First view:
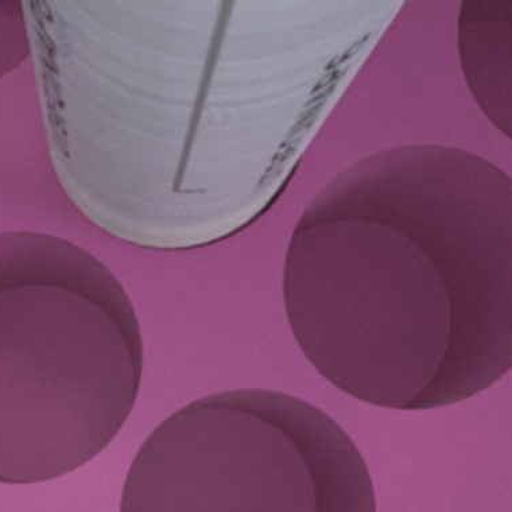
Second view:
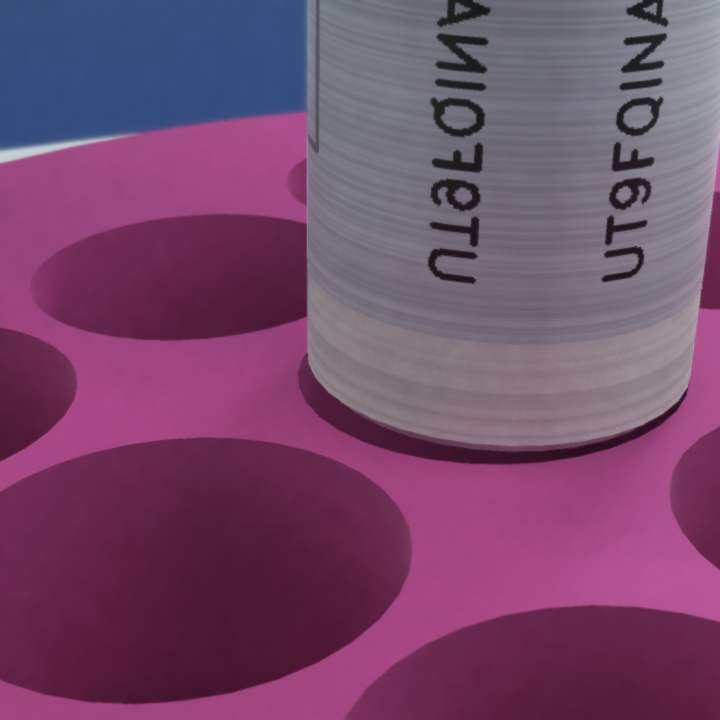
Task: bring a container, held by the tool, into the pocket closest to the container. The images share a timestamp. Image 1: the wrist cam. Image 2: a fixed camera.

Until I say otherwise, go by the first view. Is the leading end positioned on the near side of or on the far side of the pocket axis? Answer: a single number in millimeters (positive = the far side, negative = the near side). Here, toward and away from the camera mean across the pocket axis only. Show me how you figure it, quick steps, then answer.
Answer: The first view: leading end at (172, 119), pocket at (177, 118)
The second view: leading end at (496, 364), pocket at (491, 368)
Let g be the gap along the axis, d the offset away from the first view's camera, and s the offset to the right in the first view
s ≈ -1.1 mm
In the first view it looks -0.3 mm out along the axis: 0.46 g + 0.89 d + 0.01 s = -0.3
In the second view it looks 0.7 mm out along the axis: 0.9 g + 0.1 d + 0.43 s = 0.7
Solving: g = 1.4 mm, d = -1.1 mm
Answer: -1.1

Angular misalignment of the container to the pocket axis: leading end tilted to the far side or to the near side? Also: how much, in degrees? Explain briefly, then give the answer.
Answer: If it were straight, the container would be seen about 27° from end-on
It's seen about 24° from end-on
Its upper end leans 27 - 24 = 3° to the near side, so its leading end points to the far side
Answer: 3° to the far side

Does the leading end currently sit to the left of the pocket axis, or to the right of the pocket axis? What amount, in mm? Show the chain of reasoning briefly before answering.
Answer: Leading end at (172, 119), pocket at (177, 118)
Gap along the axis ≈ 1.4 mm
Pushed straight in, it lands at (171, 122)
Its miss has a component of 4.8 px left
Scale that way ≈ 4.28 px/mm
Offset = 4.8 / 4.28 = 1.1 mm
Answer: 1.1 mm left
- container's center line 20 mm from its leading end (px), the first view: (181, 72)
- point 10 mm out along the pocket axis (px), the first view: (182, 94)
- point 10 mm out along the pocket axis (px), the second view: (492, 310)
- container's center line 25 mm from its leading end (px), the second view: (505, 212)
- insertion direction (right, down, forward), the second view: [0.03, 0.90, 0.43]
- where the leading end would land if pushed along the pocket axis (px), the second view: (496, 372)
